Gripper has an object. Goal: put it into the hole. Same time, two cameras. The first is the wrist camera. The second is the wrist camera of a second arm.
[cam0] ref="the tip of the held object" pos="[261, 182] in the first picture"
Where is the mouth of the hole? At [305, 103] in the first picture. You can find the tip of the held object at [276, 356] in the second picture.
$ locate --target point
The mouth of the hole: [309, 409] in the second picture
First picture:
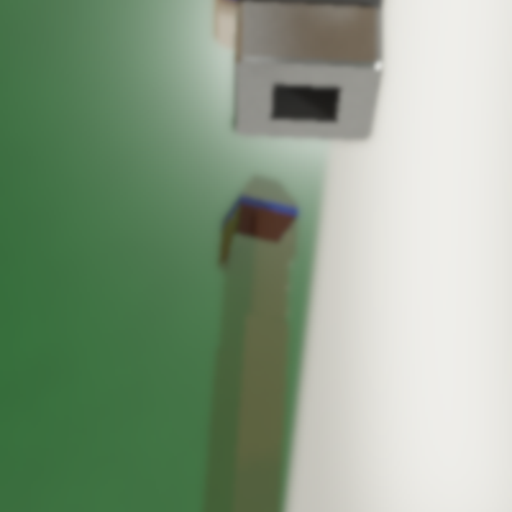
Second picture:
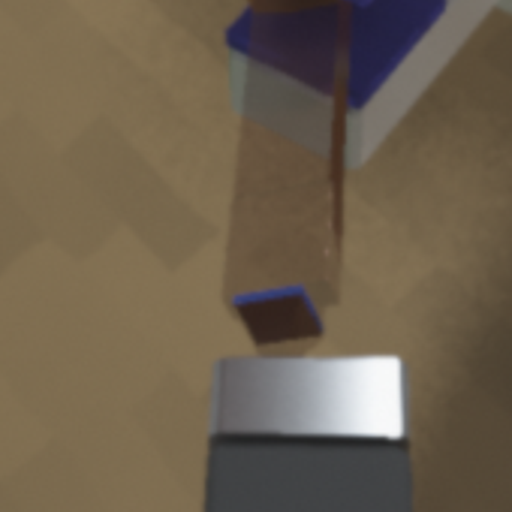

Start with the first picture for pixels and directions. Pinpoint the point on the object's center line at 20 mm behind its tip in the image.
[248, 382]
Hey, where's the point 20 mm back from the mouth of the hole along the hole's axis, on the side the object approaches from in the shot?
[298, 297]
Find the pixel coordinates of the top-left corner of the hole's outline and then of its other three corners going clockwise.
[273, 83], [340, 87], [336, 122], [271, 119]
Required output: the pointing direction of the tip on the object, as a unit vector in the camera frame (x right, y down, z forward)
[0.08, -0.83, 0.56]
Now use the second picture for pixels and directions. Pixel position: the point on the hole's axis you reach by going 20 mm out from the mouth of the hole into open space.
[312, 200]
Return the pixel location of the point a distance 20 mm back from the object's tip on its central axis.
[290, 165]
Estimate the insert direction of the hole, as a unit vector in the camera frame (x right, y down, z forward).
[-0.01, 0.71, -0.70]
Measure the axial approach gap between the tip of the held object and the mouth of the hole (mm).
7.3
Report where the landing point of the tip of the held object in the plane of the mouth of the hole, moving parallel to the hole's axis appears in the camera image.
[273, 437]
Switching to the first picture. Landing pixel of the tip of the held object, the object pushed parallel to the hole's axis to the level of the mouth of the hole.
[265, 116]
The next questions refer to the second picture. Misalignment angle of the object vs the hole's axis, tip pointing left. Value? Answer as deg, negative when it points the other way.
2.1
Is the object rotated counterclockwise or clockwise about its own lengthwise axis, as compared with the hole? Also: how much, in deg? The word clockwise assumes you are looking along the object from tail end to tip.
18.3° clockwise
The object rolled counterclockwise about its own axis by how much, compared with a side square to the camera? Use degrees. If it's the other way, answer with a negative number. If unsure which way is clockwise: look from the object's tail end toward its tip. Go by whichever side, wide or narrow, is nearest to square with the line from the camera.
-21.2
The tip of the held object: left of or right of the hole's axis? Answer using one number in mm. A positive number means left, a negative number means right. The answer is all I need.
2.6
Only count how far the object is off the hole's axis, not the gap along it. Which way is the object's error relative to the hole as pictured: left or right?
Left
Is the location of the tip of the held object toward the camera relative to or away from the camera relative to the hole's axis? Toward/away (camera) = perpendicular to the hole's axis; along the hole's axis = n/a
Away
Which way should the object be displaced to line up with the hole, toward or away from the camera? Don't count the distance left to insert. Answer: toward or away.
toward
